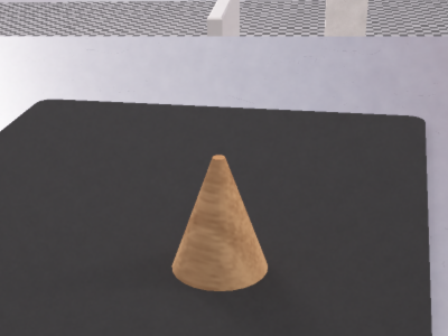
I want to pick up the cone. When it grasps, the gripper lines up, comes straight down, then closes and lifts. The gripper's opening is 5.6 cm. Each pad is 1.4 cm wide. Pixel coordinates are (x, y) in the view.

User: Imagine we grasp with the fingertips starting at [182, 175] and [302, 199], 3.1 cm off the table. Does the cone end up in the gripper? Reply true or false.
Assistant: false
